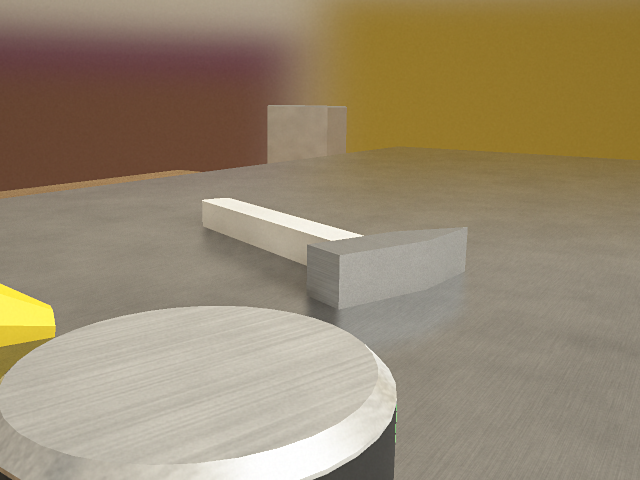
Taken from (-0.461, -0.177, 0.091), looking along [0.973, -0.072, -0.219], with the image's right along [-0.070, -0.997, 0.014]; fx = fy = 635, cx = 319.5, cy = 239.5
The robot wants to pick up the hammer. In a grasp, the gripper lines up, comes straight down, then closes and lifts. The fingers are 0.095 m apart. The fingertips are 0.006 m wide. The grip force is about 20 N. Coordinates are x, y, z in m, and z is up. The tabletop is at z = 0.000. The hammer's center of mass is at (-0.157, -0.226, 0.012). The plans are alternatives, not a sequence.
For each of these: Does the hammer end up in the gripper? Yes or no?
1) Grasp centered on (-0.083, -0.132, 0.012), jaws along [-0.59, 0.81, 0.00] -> No
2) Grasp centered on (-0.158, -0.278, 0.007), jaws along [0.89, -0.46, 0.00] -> No
